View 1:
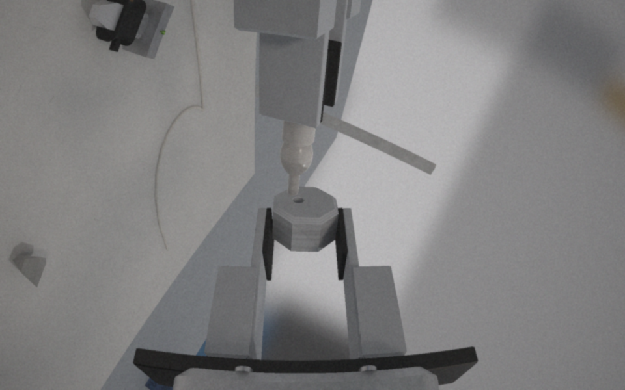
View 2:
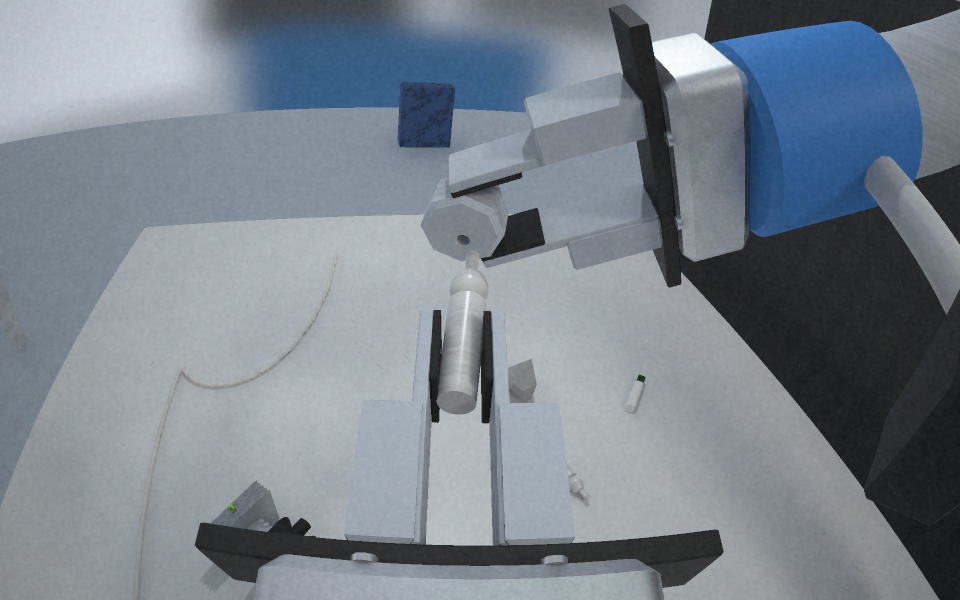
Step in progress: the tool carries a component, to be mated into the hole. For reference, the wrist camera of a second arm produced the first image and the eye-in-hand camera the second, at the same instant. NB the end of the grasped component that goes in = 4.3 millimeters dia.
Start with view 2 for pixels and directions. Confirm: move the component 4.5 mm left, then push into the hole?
No. Swing the component's rear end 4.3 deg left and 4.4 deg away from the camera, pivoting on its tip. Then make that move, and push it straight in.
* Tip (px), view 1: (292, 192)
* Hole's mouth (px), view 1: (298, 199)
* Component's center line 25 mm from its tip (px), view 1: (298, 136)
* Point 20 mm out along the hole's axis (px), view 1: (301, 156)
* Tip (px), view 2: (472, 255)
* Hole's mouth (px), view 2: (462, 240)
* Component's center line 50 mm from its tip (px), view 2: (459, 372)
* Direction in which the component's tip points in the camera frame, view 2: [0.06, -0.67, 0.74]
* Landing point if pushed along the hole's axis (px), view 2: (475, 244)
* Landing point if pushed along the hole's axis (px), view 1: (292, 204)
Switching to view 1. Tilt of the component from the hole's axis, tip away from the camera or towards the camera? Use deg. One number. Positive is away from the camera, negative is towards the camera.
+5.9
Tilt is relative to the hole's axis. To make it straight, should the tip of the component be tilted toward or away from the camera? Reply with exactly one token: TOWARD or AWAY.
TOWARD
